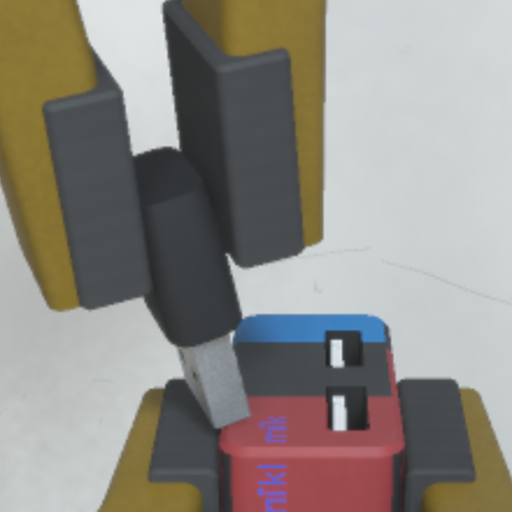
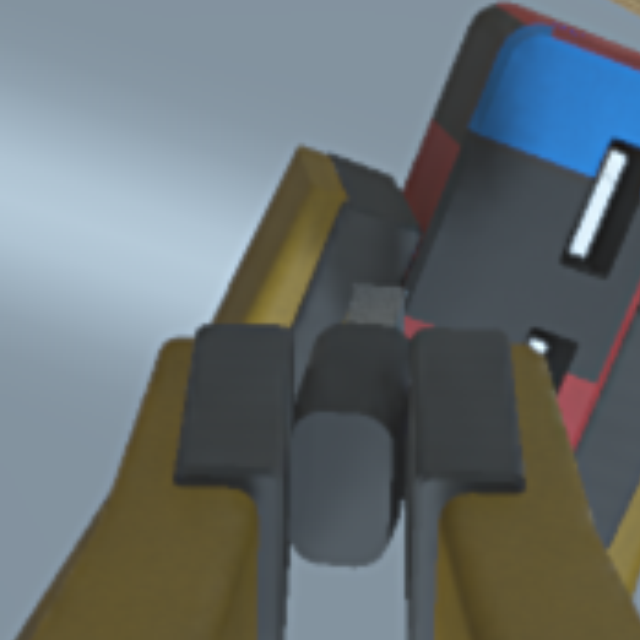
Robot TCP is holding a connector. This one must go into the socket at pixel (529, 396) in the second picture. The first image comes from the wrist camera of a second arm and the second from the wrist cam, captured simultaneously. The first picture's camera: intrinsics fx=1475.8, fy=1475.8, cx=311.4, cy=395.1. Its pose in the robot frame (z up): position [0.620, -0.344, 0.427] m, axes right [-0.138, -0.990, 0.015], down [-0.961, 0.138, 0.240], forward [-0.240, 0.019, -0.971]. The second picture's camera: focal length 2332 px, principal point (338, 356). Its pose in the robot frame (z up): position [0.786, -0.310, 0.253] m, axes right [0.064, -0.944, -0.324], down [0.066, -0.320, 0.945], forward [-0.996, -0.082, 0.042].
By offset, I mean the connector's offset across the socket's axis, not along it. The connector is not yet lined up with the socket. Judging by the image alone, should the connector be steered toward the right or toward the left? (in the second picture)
Toward the right
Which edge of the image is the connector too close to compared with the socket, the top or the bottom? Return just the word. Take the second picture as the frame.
top
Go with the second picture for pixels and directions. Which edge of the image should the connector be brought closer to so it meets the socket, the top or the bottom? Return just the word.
bottom
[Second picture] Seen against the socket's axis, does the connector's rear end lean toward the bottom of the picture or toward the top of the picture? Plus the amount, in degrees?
down, 6°
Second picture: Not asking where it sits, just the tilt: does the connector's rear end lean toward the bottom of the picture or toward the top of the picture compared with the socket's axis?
down
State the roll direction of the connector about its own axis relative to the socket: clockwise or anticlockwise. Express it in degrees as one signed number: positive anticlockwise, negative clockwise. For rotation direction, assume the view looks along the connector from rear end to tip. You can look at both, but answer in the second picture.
20
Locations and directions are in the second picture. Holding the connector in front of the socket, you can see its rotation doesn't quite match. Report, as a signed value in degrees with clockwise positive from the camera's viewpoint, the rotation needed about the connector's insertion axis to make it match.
+20 degrees
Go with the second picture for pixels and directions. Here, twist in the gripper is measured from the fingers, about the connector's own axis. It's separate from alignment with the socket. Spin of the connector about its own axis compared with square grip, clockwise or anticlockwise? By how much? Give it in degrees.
clockwise, 1°
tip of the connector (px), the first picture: (217, 398)
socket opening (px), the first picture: (347, 407)
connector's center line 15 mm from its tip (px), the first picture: (187, 290)
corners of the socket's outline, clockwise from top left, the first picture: (326, 386), (366, 386), (369, 430), (327, 430)
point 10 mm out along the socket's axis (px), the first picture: (348, 327)
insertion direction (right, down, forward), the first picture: [0.00, 0.91, 0.41]
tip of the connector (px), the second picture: (378, 348)
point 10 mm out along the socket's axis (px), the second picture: (554, 429)
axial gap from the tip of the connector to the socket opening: 1.3 mm
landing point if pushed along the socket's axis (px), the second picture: (376, 344)
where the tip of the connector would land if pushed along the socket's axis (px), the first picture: (218, 408)
